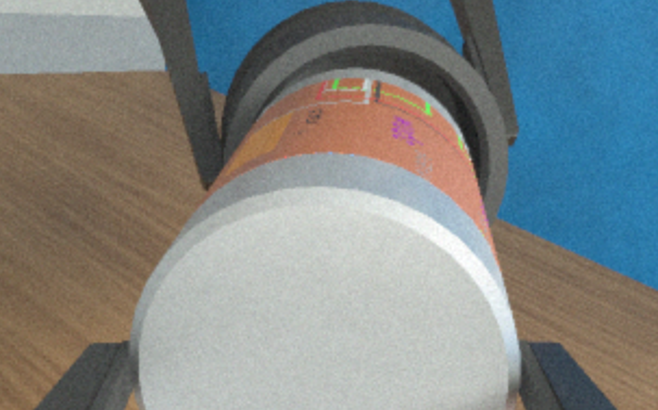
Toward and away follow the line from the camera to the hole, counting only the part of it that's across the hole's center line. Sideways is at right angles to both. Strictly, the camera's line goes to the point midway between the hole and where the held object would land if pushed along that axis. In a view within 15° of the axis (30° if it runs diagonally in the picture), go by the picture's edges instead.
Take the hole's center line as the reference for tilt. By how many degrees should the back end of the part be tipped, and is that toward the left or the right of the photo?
8°, toward the right.
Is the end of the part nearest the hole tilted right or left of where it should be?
right
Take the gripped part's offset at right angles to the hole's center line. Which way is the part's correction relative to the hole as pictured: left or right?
Right
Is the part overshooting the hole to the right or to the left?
left
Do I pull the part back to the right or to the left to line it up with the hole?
right
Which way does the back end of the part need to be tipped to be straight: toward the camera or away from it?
The back end needs to be tipped away from the camera.
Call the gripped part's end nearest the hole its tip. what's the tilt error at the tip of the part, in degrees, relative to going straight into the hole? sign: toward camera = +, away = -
-4°
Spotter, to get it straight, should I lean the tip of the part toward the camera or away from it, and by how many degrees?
Toward the camera, 4°
